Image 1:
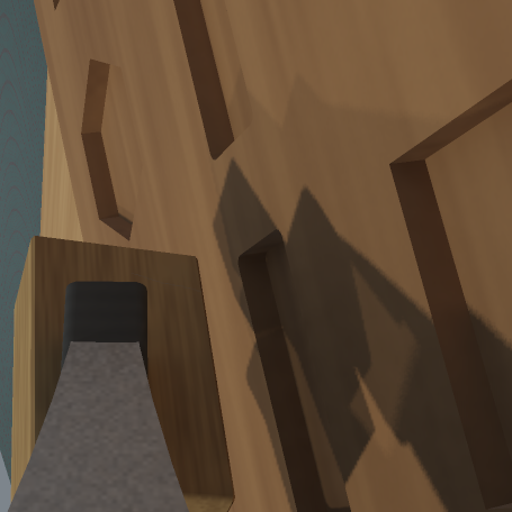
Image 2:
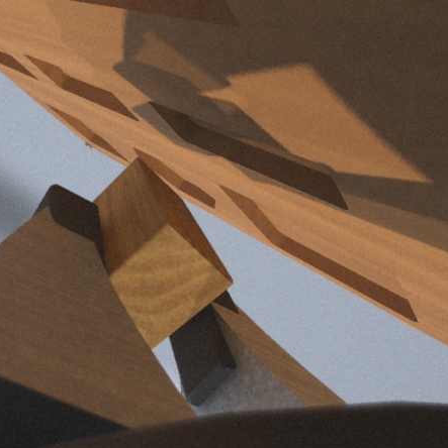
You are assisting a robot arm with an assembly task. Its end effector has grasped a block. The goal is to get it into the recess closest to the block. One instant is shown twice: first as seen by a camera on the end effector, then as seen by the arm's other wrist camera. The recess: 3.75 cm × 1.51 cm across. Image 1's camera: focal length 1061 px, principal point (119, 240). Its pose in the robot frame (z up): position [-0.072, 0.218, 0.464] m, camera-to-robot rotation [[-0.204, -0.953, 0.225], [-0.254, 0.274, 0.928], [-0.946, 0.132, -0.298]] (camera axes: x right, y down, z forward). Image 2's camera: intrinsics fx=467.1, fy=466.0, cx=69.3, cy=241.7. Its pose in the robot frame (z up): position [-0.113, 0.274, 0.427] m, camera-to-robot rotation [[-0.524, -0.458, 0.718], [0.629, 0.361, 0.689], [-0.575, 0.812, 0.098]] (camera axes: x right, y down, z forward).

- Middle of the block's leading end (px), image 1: (198, 400)
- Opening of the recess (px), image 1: (291, 383)
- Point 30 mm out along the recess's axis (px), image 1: (64, 426)
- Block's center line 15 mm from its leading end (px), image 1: (75, 387)
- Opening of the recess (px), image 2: (237, 150)
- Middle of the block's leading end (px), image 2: (177, 207)
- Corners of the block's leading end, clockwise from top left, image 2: (137, 155), (183, 199), (236, 284), (169, 220)
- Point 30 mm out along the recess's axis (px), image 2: (136, 288)
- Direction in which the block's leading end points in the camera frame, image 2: [0.68, -0.67, -0.31]
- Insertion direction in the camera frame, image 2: [0.57, -0.81, -0.10]
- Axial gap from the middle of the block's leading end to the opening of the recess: 14.3 mm
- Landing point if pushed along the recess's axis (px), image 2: (229, 137)
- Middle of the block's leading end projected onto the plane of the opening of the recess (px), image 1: (305, 379)
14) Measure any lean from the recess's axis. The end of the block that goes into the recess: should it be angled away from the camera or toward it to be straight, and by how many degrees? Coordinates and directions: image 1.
Away from the camera, 3°
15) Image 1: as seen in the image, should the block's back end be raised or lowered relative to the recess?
it should be lowered.
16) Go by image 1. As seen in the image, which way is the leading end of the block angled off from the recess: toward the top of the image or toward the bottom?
bottom
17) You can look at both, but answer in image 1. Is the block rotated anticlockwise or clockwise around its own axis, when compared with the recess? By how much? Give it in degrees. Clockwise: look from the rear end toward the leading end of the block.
Anticlockwise, 30 degrees
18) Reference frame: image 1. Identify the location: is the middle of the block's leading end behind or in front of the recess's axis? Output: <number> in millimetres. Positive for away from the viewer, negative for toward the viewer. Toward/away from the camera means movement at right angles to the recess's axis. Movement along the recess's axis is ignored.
-4.3
